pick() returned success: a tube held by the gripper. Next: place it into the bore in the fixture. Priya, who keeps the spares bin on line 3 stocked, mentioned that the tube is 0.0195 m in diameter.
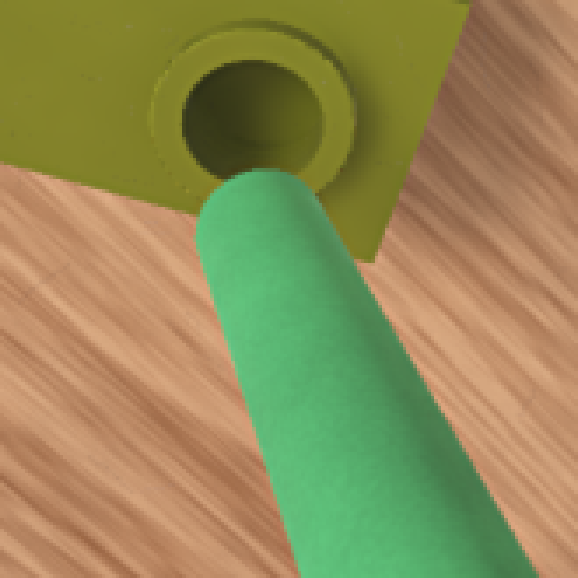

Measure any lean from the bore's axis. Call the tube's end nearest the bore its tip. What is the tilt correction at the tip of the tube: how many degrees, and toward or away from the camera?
12.0° toward the camera
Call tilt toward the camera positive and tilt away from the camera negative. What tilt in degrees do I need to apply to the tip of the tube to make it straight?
+12.0°
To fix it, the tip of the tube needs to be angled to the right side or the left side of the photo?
It needs to be angled to the right side.
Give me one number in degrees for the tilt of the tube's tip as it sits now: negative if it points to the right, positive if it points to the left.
+13.7°
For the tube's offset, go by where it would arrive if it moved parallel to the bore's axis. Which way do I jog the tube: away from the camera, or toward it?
toward
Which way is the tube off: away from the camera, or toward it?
away
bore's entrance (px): x=253, y=124
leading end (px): x=259, y=229
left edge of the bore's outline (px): x=182, y=108
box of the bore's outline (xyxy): [181, 59, 324, 187]
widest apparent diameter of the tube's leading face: 131 px
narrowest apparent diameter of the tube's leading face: 115 px
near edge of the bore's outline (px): x=270, y=61
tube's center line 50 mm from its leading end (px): x=327, y=379
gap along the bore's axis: 27.5 mm
